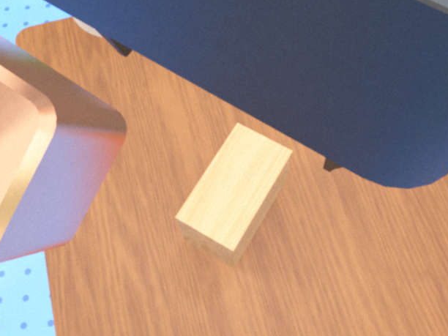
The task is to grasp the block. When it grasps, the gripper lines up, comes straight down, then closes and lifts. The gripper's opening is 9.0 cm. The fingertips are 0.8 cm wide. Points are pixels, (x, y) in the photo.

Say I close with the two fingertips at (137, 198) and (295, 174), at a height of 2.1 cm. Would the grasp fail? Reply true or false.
false
